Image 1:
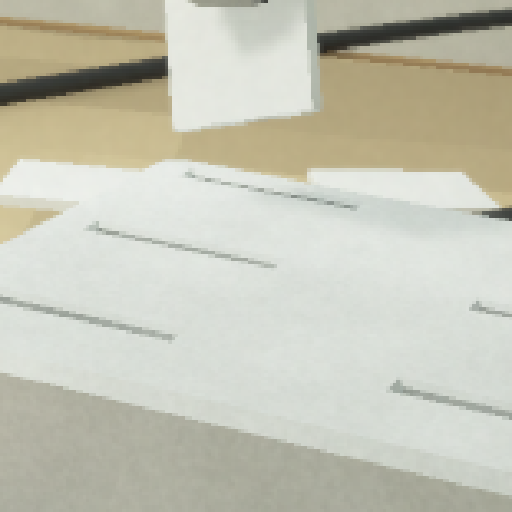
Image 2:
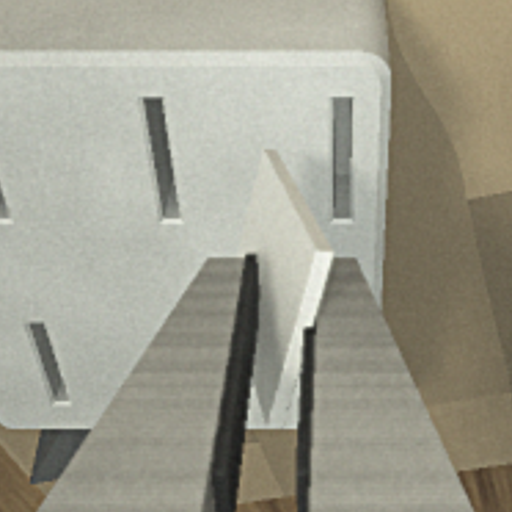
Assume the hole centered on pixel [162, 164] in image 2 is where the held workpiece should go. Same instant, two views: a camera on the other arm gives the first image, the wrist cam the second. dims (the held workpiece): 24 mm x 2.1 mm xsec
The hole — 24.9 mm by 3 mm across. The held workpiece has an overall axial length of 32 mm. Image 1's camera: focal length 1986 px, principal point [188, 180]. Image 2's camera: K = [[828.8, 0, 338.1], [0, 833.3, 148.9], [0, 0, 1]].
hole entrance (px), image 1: [182, 243]
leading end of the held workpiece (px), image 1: [245, 122]
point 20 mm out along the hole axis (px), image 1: [192, 89]
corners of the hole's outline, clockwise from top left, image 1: [89, 228], [100, 222], [278, 259], [269, 266]
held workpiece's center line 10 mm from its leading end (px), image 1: [240, 46]
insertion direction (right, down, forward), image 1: [-0.06, 0.96, 0.28]
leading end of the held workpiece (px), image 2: [251, 222]
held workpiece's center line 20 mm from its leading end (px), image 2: [278, 291]
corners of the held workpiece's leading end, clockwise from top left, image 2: [263, 148], [276, 150], [240, 292], [226, 291]
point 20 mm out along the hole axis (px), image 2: [138, 252]
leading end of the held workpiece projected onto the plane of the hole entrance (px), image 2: [257, 169]
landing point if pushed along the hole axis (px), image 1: [238, 214]
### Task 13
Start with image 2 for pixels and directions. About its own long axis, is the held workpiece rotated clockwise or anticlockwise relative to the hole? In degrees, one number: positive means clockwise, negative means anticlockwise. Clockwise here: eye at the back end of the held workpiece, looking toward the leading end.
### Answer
18
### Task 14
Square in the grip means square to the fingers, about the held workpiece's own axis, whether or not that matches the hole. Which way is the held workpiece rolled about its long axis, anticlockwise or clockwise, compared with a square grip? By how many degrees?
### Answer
16° clockwise
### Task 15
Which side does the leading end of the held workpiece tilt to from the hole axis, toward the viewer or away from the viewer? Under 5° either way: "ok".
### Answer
away
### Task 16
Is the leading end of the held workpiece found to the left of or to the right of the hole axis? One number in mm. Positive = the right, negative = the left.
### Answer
15.3
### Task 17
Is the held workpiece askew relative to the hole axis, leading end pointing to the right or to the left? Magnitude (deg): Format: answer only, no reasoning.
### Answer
12° left
